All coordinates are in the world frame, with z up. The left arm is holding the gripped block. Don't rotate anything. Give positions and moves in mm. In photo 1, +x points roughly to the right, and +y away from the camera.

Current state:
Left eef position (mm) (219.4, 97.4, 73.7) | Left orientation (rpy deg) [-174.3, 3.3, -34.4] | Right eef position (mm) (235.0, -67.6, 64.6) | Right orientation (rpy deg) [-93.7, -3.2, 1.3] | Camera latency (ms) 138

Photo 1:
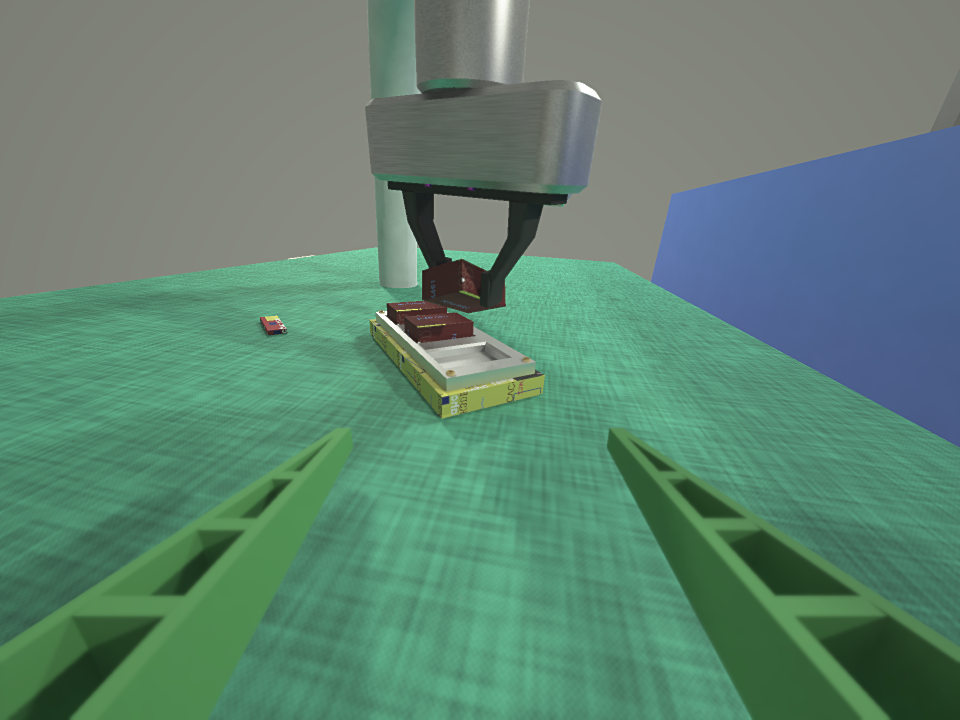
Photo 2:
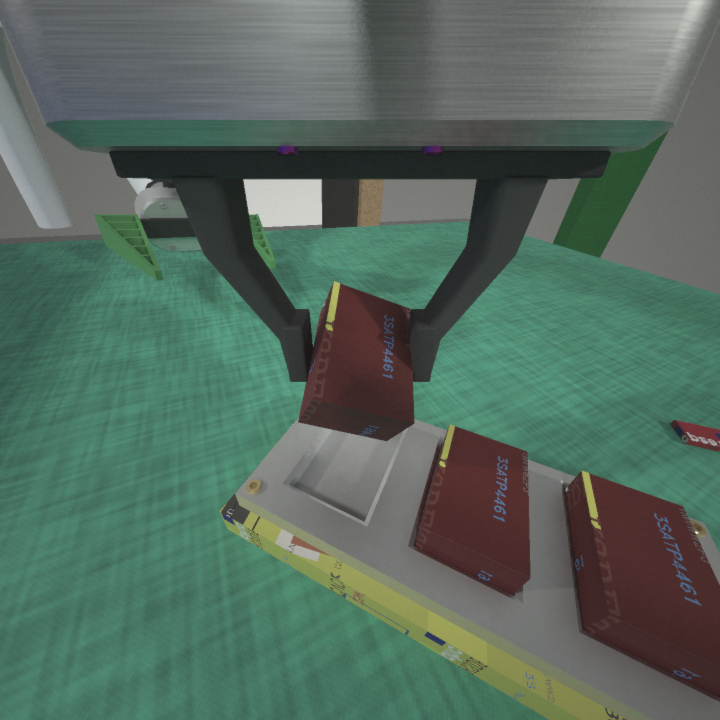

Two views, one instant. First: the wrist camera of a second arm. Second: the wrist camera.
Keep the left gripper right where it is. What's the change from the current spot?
(0.0, 0.0, 0.0)
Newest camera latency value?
138 ms
